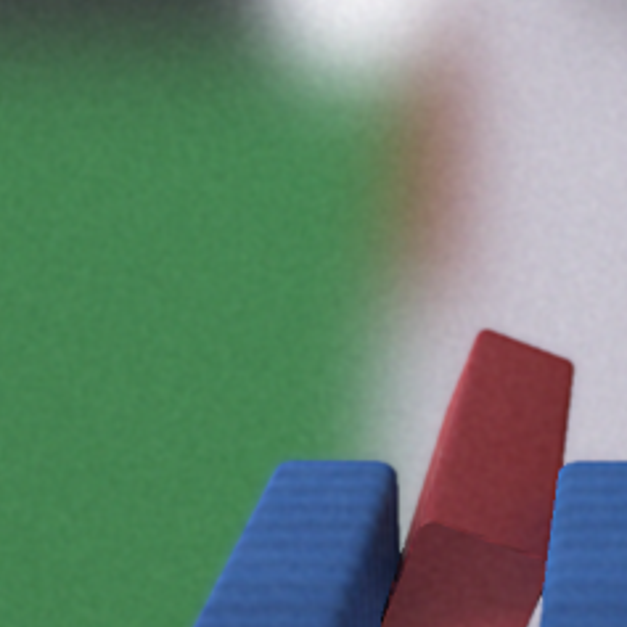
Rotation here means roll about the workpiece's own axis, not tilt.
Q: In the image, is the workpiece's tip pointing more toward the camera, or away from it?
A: away
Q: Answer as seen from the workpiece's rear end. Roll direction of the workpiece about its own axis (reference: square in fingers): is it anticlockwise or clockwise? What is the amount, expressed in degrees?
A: 22° clockwise
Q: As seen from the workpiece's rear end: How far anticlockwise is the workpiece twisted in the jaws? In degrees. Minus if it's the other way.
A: -22
